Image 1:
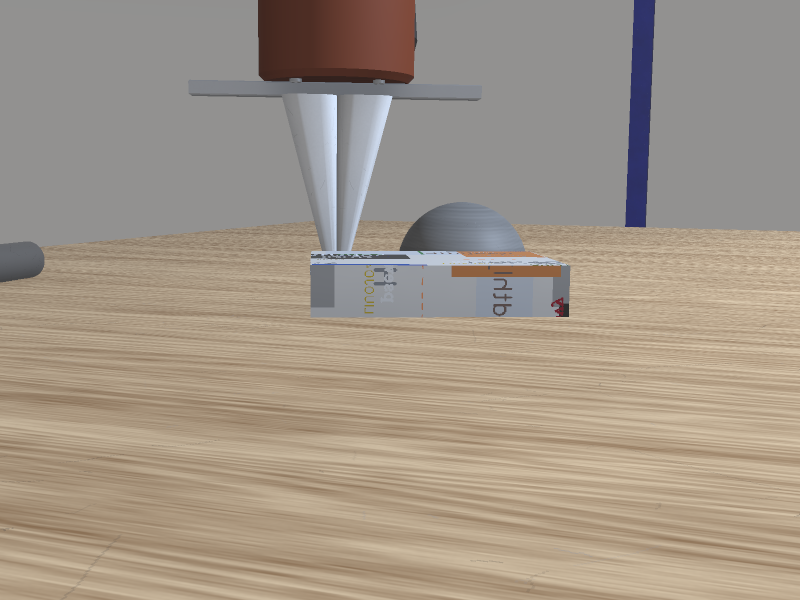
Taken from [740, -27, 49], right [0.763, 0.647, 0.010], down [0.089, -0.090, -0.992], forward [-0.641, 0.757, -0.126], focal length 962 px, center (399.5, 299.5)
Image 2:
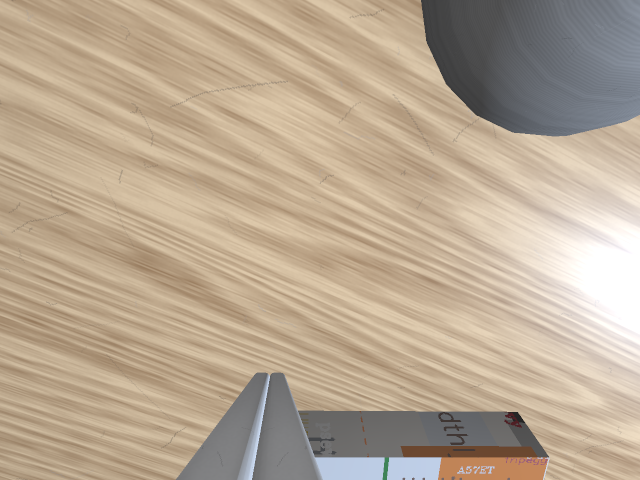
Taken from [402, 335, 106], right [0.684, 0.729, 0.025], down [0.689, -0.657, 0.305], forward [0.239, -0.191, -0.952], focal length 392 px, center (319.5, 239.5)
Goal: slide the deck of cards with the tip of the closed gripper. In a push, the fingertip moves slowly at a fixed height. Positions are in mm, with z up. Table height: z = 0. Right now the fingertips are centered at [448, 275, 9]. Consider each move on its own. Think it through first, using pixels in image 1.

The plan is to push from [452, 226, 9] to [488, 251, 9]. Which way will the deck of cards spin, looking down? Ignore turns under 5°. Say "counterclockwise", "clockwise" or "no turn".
Center of mass: [430, 281]
Path: [258, 277] to [366, 280]
Looking along the push, its line passes 1 mm left of the center of mass.
That leaves almost no lever to turn it.
Answer: no turn

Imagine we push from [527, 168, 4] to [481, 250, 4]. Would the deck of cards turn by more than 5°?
Center of mass: [430, 281]
Path: [278, 327] to [353, 291]
Looking along the push, its line passes 31 mm left of the center of mass.
Pushing on the left turns it clockwise.
Answer: Yes

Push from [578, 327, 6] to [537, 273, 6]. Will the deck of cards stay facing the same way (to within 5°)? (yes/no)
Center of mass: [430, 281]
Path: [668, 292] to [502, 294]
Looking along the push, its line passes 17 mm left of the center of mass.
Pushing on the left turns it clockwise.
Answer: no
